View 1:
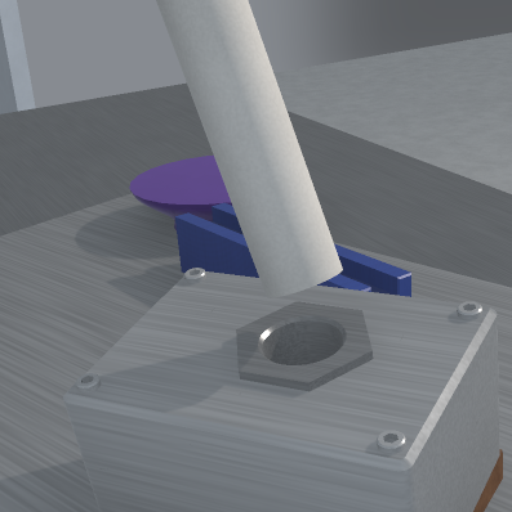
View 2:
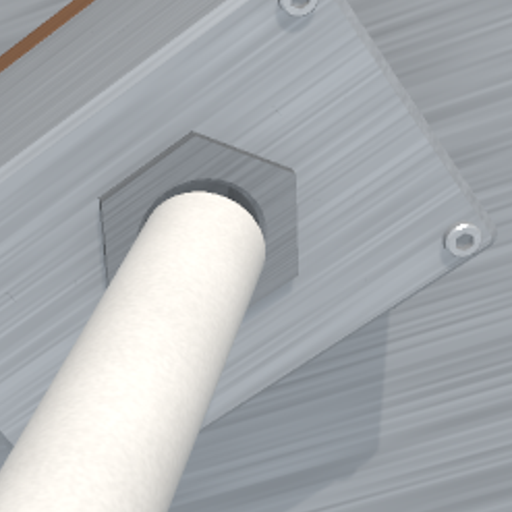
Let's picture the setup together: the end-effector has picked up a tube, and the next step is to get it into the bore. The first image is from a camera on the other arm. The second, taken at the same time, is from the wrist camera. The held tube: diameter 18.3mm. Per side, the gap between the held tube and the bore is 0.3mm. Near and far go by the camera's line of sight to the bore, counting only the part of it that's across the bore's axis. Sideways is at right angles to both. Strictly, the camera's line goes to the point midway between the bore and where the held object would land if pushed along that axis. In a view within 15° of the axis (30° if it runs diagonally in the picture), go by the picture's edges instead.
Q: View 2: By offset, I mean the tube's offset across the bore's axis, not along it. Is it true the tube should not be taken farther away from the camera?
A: No
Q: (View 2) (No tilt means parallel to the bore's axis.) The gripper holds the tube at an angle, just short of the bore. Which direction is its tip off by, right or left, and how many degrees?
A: Right, 22 degrees
